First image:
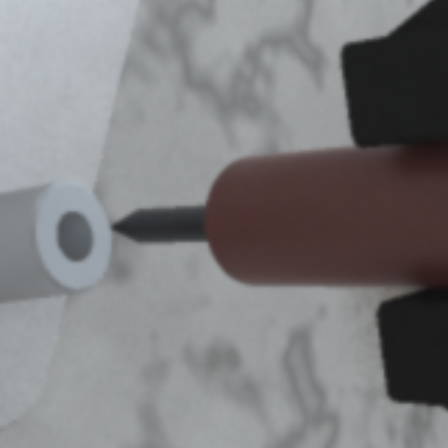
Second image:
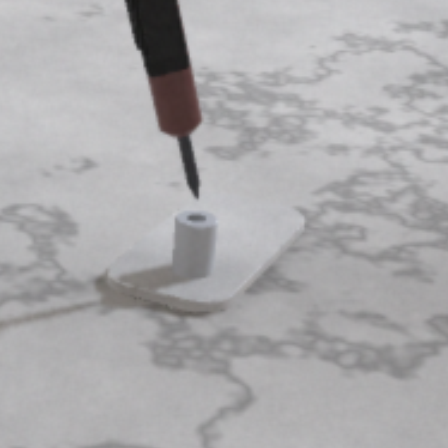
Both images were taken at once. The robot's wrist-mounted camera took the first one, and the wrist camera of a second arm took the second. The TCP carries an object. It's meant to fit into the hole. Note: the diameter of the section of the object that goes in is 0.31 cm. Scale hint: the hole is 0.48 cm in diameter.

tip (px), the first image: (112, 227)
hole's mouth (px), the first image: (75, 236)
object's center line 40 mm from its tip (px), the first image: (427, 213)
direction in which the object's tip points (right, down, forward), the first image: [-0.72, 0.03, 0.70]
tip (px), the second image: (197, 199)
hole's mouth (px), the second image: (196, 218)
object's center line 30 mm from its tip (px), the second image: (173, 89)
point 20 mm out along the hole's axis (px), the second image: (203, 142)
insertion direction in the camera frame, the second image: [-0.02, 0.87, 0.49]
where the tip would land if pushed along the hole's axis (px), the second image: (195, 217)
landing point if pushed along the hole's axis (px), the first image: (73, 233)
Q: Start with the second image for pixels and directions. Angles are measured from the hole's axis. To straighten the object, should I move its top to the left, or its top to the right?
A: Top to the right
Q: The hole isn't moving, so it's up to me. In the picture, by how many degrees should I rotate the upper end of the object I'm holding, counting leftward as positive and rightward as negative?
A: -15°
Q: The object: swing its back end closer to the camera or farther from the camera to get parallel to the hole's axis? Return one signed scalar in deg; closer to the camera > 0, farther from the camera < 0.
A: -6
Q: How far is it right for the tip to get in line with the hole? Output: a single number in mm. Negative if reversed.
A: 0.3
